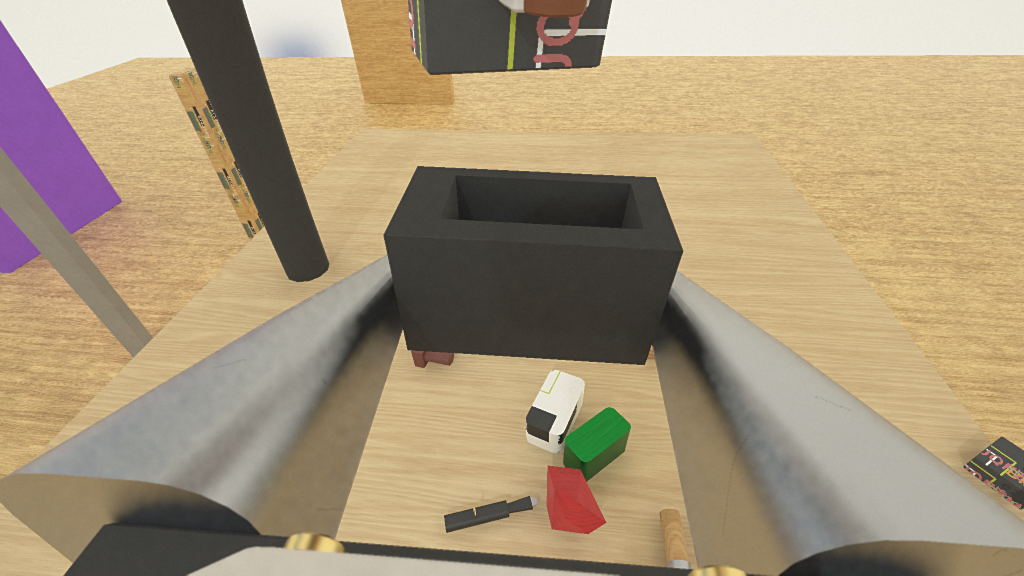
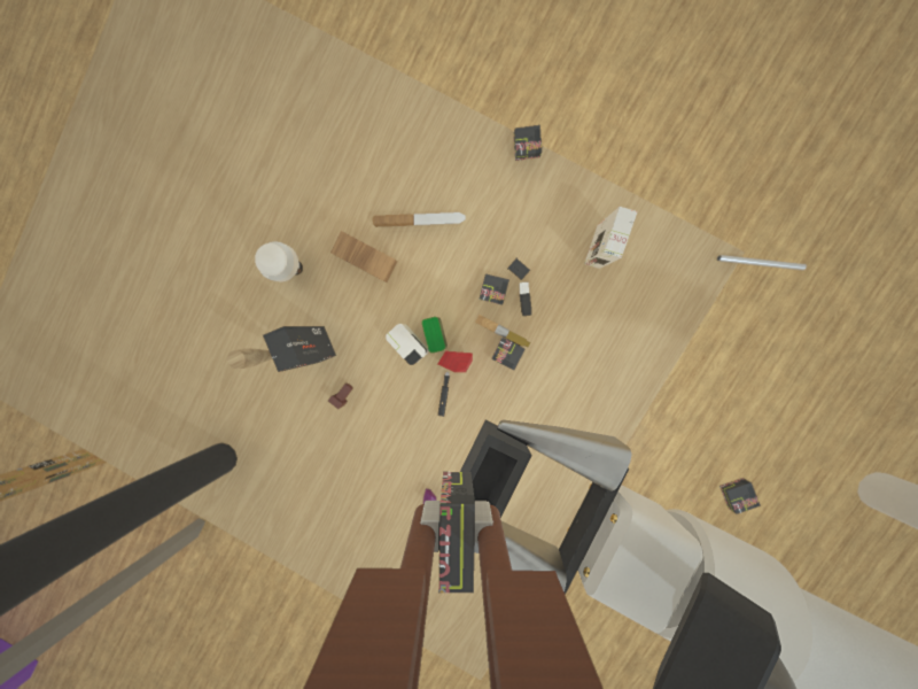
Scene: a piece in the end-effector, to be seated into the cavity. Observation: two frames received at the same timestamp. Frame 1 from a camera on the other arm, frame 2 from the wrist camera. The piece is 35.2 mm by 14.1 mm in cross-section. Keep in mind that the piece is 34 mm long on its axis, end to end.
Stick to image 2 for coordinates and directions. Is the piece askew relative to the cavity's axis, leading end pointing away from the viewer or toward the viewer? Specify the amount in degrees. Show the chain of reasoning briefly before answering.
If it were straight, the piece would be seen about 29° from end-on
It's seen about 27° from end-on
Its tail end leans 29 - 27 = 2° toward the viewer, so its leading end points away from the viewer
Final answer: away, 2°
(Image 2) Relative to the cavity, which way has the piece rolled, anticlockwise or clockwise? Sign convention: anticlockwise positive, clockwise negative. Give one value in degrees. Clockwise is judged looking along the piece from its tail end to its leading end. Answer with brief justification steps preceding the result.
Across its leading end, its midline runs from [443, 506] to [469, 506]
Matched to the cavity, that would run from [445, 500] to [467, 511]
So it's rolled about 25° anticlockwise
Final answer: +25
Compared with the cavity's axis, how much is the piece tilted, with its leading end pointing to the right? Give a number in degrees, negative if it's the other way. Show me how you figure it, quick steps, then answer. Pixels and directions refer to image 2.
Leading end at [456, 506]
30 mm back along its center line: [456, 542]
If it were straight, that would be at [453, 545]
The difference has a component of 3.2 px to the right
At about 2.43 px/mm, that's 3.2 / 2.43 = 1.3 mm
Its tail end leans asin(1.3 / 30) = 2° that way, so its leading end points to the left
Final answer: -2
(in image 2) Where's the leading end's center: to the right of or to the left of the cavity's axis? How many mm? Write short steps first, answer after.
Leading end at [456, 506], cavity at [488, 483]
Gap along the axis ≈ 22.4 mm
Pushed straight in, it lands at [458, 485]
Its miss has a component of 30.9 px to the left
Scale that way ≈ 1.73 px/mm
Offset = 30.9 / 1.73 = 17.9 mm
Final answer: left, 17.9 mm
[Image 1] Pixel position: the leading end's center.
[506, 60]
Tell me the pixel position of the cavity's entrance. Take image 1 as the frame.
[542, 200]
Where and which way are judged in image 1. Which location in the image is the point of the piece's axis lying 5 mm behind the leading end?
[507, 32]
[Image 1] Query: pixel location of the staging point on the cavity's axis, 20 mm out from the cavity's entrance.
[549, 101]
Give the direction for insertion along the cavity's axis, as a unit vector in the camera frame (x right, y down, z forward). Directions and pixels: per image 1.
[-0.02, 0.75, 0.66]
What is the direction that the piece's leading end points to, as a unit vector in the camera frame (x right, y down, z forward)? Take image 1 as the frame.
[-0.07, 0.73, 0.68]
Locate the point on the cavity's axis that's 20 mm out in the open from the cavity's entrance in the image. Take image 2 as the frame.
[491, 501]
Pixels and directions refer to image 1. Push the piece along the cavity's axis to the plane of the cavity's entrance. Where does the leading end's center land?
[505, 164]
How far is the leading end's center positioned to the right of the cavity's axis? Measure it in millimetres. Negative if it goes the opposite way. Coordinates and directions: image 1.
-8.4
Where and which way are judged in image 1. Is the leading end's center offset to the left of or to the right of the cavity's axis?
left
